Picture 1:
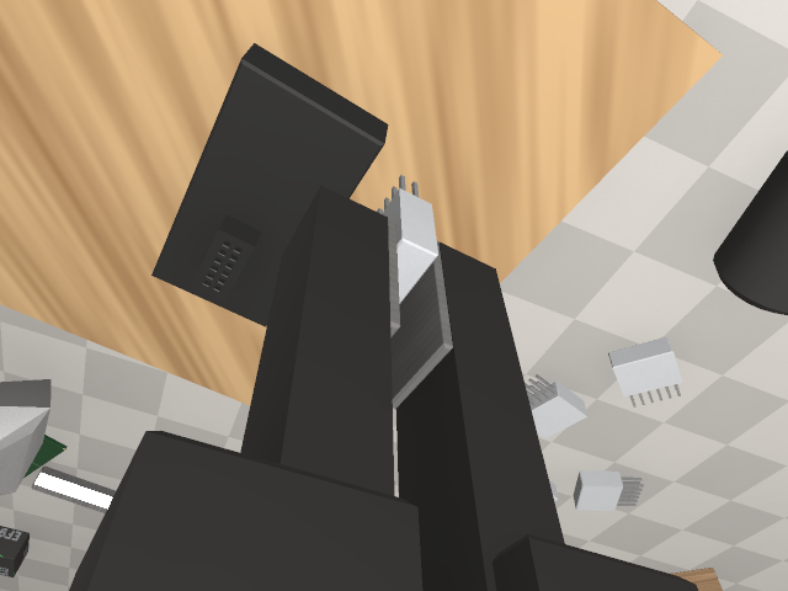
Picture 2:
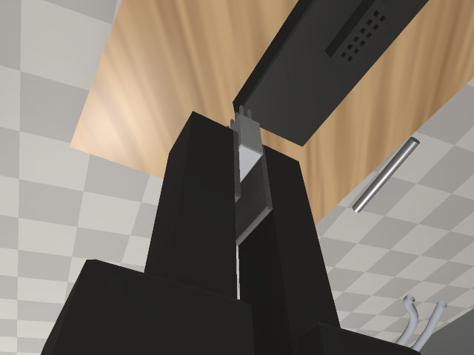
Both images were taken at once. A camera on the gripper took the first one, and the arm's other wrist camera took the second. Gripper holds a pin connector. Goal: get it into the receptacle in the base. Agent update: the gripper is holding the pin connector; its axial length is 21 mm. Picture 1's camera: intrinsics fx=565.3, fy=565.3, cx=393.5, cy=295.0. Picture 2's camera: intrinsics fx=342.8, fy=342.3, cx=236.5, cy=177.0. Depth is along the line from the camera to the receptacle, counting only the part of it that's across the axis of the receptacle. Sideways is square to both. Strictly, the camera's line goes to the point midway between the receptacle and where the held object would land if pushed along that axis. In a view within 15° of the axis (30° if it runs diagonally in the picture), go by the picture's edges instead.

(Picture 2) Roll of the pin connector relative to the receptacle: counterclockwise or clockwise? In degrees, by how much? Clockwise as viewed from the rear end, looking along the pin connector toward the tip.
counterclockwise, 1°
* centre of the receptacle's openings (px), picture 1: (222, 267)
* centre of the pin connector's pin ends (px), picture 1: (389, 208)
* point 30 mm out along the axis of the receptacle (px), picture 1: (170, 371)
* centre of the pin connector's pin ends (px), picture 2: (233, 125)
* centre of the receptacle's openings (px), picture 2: (362, 37)
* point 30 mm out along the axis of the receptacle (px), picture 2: (416, 88)
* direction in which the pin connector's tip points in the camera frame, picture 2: [-0.02, -0.66, 0.75]
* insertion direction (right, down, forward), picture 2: [-0.11, -0.67, 0.74]
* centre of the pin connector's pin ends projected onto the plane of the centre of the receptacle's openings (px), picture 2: (231, 111)
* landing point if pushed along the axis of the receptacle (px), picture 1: (392, 185)
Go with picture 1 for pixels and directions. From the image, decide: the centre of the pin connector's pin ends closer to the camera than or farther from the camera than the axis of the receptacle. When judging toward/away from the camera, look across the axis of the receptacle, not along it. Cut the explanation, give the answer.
closer
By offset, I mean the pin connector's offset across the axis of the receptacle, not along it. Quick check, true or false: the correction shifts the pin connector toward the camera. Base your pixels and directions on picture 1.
False
